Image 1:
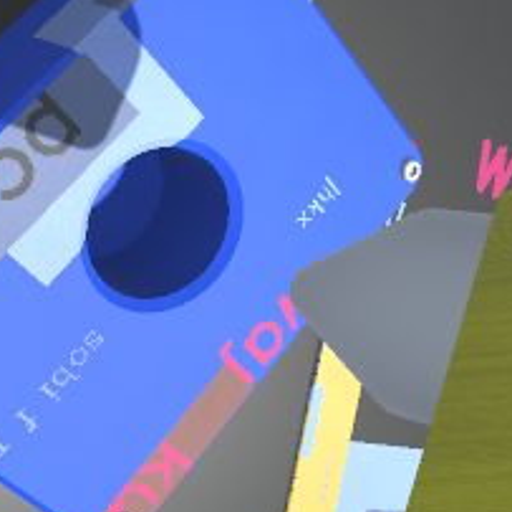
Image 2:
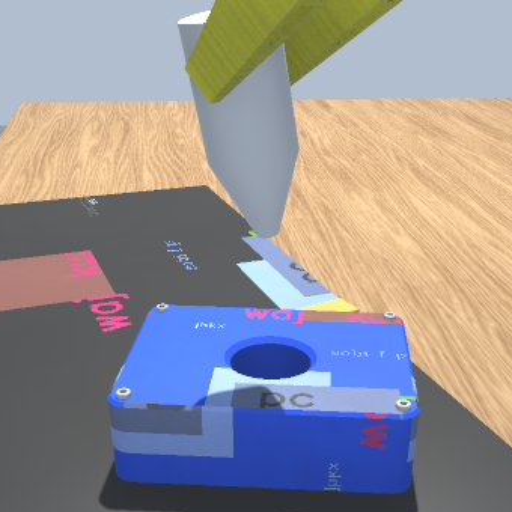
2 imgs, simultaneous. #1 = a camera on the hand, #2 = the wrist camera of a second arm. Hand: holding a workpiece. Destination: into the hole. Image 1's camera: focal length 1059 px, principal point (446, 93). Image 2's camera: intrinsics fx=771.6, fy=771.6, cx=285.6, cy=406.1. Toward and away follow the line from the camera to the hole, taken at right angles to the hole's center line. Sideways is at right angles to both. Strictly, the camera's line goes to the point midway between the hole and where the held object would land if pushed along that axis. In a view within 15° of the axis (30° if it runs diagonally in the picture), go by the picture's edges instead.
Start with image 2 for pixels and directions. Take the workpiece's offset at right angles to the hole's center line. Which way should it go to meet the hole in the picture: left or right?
Right

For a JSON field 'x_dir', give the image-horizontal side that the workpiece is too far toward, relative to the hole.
left

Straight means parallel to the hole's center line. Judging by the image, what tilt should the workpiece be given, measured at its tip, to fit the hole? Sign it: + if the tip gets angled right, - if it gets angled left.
-10°

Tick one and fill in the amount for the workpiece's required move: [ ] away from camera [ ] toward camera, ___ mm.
Away from camera, 2 mm

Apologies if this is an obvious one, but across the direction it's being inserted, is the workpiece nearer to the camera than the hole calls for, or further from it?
nearer

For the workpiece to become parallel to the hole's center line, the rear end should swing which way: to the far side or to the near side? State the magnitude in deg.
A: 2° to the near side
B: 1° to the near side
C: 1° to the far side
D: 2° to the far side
D

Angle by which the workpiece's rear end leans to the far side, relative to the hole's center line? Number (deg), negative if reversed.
-2
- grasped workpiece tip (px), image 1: (307, 289)
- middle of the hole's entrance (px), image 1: (166, 226)
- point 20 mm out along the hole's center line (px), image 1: (223, 256)
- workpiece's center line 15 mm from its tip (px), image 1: (376, 302)
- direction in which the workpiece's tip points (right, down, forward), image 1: [-0.74, 0.00, 0.67]
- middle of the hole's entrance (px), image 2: (270, 356)
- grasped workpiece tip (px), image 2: (268, 234)
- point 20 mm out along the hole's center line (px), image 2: (271, 303)
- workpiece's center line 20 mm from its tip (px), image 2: (256, 171)
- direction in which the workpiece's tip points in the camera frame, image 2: [0.16, 0.82, 0.55]
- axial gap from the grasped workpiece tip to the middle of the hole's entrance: 45 mm
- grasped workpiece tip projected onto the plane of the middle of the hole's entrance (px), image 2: (267, 358)
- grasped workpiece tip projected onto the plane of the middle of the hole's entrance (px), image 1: (164, 215)
